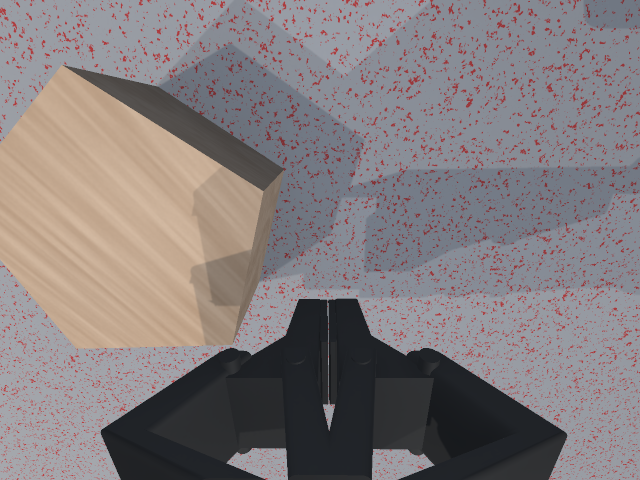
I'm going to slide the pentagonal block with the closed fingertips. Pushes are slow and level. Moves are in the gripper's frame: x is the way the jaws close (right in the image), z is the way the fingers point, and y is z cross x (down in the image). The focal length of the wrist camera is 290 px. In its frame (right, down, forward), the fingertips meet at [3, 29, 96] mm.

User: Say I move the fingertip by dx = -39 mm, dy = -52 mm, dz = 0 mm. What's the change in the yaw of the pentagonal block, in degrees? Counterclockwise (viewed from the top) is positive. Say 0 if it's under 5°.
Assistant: 28

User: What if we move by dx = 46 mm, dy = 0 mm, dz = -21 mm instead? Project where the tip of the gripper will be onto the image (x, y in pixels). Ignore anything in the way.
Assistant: [506, 380]
